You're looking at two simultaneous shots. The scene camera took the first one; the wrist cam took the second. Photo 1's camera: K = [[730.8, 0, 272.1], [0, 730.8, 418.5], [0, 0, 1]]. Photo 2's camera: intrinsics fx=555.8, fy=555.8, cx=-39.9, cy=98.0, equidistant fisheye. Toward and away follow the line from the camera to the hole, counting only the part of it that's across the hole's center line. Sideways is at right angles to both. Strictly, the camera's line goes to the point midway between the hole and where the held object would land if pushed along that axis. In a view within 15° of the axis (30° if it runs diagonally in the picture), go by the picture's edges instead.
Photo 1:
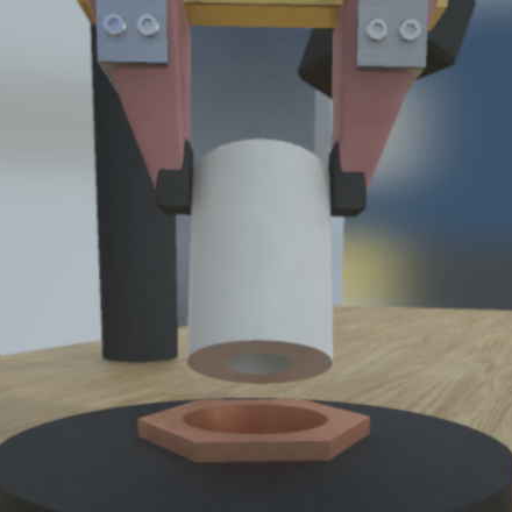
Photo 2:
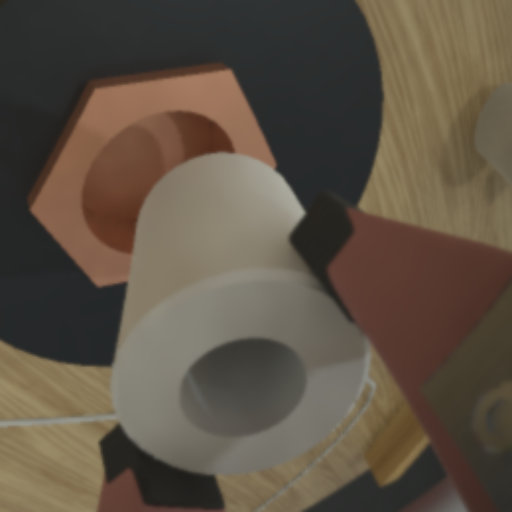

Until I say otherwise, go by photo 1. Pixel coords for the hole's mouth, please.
[255, 417]

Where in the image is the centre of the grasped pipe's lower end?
[259, 364]

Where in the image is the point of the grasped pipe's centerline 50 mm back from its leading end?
[261, 191]

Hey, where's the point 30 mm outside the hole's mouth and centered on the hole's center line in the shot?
[255, 308]

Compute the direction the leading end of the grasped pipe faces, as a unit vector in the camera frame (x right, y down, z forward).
[0.00, 0.97, -0.23]

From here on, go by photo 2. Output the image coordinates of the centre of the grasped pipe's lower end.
[218, 234]

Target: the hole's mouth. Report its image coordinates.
[162, 188]

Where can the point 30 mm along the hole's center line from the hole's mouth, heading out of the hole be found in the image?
[212, 267]

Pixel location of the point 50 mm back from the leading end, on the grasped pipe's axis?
[241, 373]

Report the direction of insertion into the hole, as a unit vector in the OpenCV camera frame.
[-0.04, -0.38, 0.92]

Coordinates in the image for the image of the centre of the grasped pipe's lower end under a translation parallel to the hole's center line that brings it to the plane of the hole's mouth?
[192, 196]

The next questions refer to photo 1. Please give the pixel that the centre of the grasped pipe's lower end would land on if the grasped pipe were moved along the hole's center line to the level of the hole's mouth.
[259, 424]

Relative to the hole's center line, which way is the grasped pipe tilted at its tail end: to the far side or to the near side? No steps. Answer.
far side

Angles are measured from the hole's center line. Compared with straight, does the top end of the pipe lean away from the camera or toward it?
away

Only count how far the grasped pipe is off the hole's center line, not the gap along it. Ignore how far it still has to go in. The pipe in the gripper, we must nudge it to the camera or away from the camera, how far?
Away from the camera, 9.0 mm.

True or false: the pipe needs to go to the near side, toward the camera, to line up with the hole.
False
